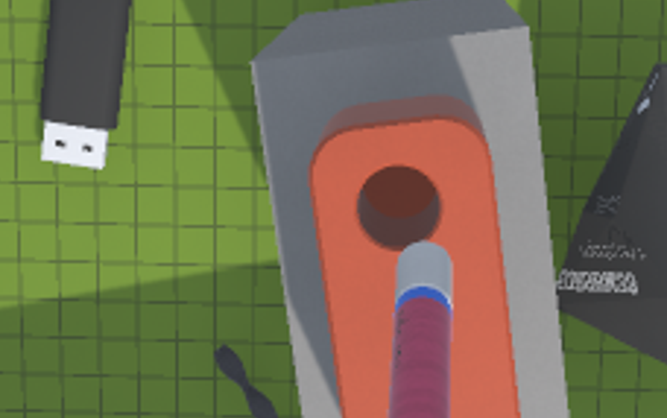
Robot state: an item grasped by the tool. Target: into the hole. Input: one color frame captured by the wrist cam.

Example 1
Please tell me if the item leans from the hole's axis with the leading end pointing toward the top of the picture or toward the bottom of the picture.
up
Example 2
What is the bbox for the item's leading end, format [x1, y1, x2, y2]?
[405, 244, 444, 279]
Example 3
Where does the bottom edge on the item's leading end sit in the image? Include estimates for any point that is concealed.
(424, 279)
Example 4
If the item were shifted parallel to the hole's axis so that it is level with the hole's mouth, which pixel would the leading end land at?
(423, 227)
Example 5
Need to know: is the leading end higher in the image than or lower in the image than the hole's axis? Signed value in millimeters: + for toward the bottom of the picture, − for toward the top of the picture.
2.9
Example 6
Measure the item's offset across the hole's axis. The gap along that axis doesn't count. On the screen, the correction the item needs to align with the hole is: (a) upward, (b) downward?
(a) upward
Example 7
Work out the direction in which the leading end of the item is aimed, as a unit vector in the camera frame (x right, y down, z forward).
[0.03, -0.55, 0.83]
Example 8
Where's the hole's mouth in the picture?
(398, 207)
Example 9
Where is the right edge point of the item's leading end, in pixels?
(444, 262)
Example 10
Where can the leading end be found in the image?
(424, 262)
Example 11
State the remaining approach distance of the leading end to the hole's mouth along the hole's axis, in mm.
Can't tell exactly from nearly end-on: roughly 16 to 43 mm. A look from the side would help.
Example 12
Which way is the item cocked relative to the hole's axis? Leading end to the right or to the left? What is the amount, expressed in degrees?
1° right
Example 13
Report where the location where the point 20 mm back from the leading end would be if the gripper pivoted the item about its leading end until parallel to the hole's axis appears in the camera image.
(425, 293)
